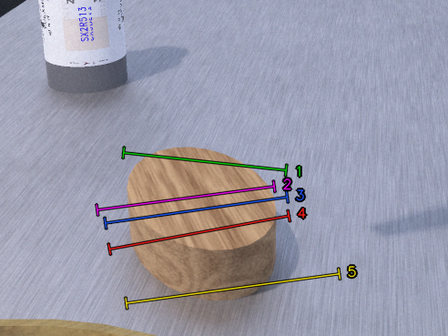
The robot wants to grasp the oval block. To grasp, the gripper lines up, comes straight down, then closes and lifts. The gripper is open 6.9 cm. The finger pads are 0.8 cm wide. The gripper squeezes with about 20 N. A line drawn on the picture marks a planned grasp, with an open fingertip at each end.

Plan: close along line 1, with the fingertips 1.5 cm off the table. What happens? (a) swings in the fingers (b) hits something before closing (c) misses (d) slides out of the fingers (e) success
d
